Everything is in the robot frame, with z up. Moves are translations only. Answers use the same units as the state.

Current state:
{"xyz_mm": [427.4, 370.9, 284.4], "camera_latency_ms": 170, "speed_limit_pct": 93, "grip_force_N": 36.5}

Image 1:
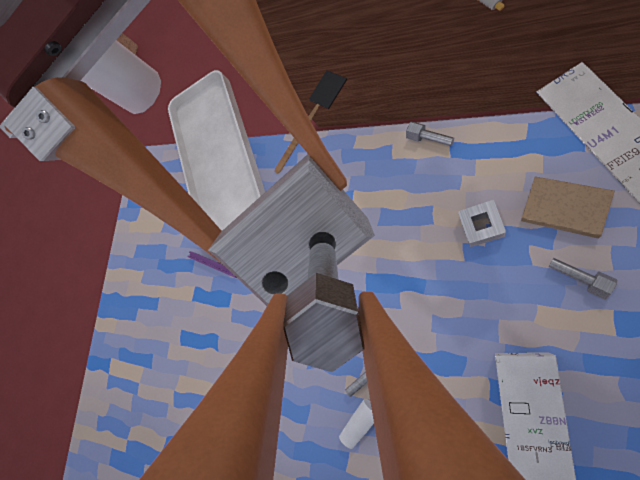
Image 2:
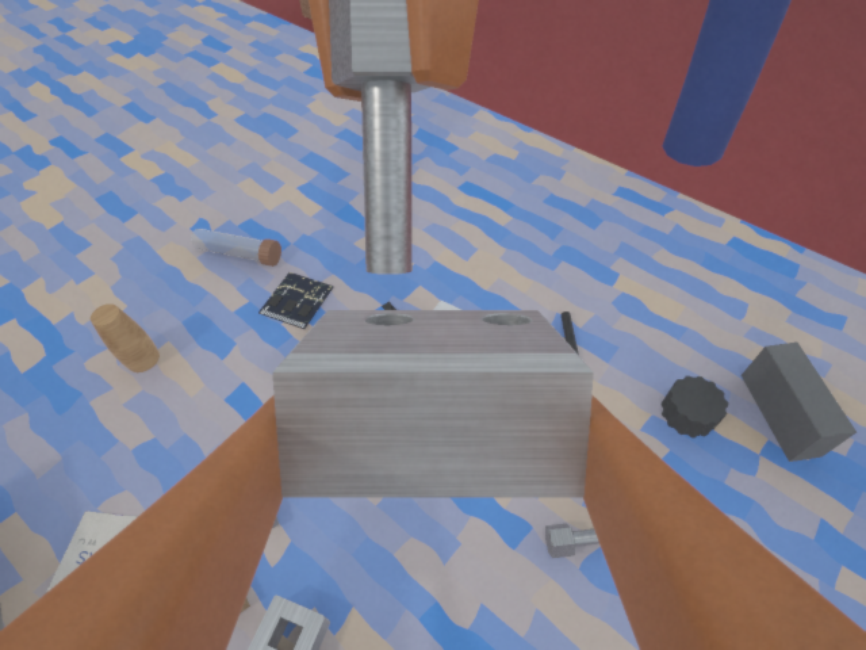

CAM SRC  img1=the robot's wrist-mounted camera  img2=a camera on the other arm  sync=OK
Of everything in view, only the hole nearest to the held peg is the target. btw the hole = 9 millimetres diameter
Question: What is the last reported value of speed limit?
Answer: 93%
